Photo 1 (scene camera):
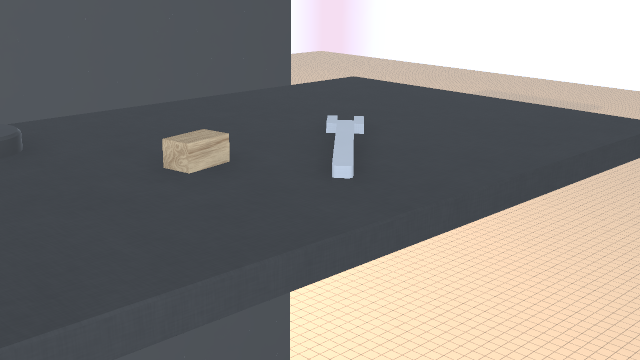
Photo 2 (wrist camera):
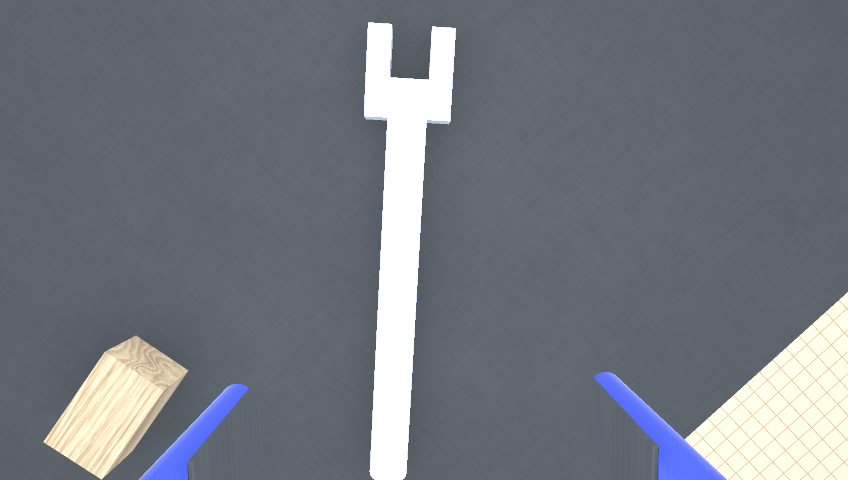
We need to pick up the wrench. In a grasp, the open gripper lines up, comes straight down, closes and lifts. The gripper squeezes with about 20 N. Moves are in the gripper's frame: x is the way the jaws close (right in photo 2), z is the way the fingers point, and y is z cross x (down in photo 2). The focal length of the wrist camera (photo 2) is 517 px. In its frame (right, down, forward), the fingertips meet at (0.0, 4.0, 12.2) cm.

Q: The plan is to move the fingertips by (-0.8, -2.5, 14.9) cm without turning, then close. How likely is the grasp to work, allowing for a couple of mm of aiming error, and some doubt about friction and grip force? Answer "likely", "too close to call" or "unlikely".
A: likely

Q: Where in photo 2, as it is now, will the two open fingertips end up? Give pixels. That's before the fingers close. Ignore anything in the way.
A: (328, 244) and (475, 240)
